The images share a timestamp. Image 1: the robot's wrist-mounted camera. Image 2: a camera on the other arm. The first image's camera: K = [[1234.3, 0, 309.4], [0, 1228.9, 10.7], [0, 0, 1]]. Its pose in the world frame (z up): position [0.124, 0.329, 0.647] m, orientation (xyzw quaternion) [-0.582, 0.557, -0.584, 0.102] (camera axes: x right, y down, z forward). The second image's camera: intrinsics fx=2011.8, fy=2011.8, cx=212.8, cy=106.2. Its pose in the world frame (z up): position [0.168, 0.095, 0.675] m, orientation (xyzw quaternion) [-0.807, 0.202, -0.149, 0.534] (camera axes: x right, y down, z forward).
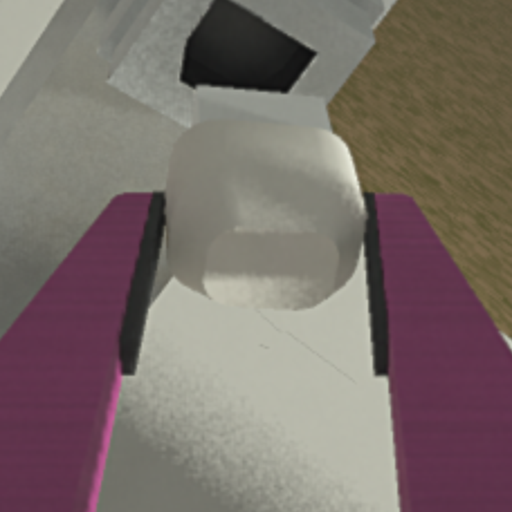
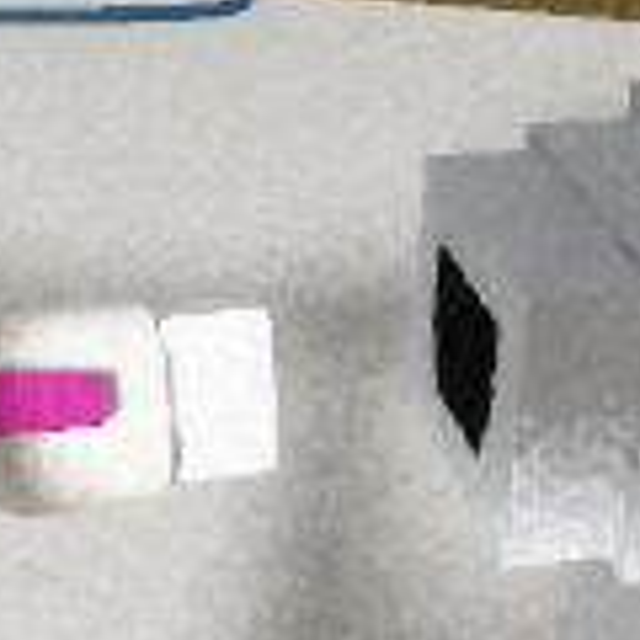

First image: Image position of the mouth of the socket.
[241, 62]
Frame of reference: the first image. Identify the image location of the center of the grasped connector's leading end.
[252, 137]
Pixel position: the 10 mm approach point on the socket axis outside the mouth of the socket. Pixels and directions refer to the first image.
[241, 91]
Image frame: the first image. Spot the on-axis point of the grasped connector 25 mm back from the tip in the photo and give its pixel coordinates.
[267, 244]
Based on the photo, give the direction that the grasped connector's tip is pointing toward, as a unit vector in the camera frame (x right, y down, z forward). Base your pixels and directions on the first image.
[-0.12, -0.43, 0.90]
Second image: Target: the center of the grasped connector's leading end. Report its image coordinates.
[250, 381]
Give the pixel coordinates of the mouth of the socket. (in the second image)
[462, 352]
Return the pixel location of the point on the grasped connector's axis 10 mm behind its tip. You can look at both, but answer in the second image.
[147, 394]
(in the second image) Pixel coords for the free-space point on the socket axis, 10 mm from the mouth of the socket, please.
[363, 360]
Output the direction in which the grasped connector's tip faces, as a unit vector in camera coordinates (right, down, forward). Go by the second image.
[0.96, -0.08, 0.26]
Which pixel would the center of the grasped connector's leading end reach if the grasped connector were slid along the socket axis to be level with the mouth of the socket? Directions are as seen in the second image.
[468, 363]
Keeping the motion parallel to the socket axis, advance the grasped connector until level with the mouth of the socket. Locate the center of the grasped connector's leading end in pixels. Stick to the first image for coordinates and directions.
[250, 69]
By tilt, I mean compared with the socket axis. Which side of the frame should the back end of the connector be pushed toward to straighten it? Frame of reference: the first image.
Left
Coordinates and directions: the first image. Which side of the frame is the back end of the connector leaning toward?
Right
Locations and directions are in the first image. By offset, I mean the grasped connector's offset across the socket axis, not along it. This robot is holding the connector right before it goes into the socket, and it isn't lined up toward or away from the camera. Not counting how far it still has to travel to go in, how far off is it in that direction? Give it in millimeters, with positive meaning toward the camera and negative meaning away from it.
-1 mm
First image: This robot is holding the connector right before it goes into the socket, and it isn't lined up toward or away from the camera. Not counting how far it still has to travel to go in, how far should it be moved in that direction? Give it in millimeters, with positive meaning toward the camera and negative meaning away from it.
+1 mm
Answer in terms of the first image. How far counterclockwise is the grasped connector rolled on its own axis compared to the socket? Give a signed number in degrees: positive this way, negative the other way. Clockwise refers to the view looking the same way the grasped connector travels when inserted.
25
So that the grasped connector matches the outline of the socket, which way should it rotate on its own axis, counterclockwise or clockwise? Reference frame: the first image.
clockwise
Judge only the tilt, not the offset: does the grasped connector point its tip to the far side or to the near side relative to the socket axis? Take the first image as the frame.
near side
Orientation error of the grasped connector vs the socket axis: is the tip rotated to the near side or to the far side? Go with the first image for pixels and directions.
near side
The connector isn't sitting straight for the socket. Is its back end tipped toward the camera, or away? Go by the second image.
Toward
